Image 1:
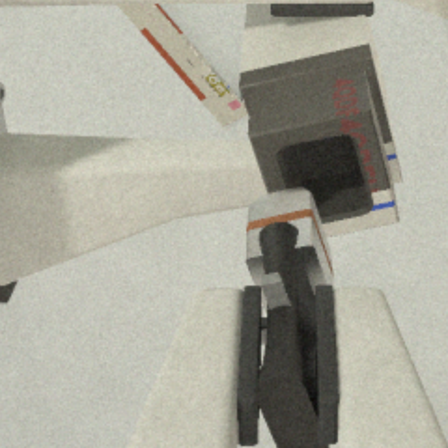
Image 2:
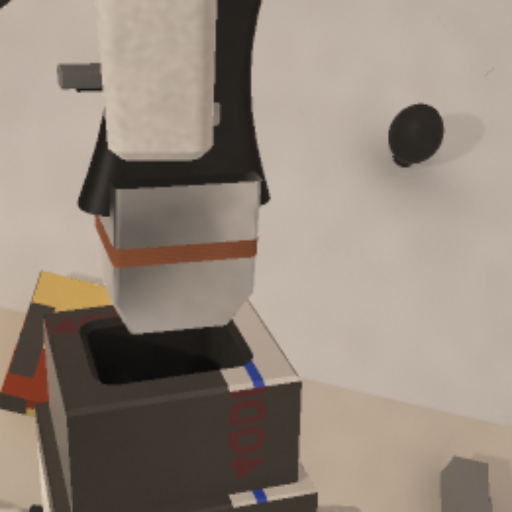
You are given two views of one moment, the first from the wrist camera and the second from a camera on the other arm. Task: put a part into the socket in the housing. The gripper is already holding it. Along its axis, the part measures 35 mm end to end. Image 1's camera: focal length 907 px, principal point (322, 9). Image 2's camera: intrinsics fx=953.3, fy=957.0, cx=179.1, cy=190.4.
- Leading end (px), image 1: (290, 213)
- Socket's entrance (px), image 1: (326, 181)
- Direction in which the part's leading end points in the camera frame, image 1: [-0.04, -0.48, 0.87]
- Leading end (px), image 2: (171, 311)
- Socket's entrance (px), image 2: (164, 342)
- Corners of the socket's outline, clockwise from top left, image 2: (83, 324), (218, 306), (250, 361), (101, 383)
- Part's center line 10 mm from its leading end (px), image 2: (175, 207)
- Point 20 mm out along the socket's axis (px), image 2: (160, 146)
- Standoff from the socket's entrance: 6.4 mm
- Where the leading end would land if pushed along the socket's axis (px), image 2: (172, 373)
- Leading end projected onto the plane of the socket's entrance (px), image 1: (289, 186)
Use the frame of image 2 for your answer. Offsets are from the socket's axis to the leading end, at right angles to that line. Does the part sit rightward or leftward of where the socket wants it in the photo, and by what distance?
Rightward, 0.7 mm
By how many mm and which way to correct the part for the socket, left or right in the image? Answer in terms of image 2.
0.7 mm left
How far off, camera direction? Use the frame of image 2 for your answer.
5.4 mm too close to the camera.
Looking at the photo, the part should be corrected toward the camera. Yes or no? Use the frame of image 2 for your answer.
No
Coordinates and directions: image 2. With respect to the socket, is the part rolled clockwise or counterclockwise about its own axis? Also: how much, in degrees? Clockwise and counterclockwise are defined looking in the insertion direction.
Counterclockwise, 1°
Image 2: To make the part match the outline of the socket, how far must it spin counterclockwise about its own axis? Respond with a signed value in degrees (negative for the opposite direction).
-1
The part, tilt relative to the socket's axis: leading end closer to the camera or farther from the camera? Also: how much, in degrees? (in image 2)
Closer, 1°
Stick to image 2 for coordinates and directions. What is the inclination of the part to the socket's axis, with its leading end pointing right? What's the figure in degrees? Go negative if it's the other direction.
-3
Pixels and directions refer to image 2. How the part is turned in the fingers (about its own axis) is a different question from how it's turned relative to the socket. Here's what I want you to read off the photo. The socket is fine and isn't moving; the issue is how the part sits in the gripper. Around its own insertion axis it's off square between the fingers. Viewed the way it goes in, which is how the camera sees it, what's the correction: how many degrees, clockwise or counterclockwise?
15 degrees clockwise
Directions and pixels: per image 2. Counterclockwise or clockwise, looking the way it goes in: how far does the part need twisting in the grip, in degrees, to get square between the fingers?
clockwise, 15 degrees
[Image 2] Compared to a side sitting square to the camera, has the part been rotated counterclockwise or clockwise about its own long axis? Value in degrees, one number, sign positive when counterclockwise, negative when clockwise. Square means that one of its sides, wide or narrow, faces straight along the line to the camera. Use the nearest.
15
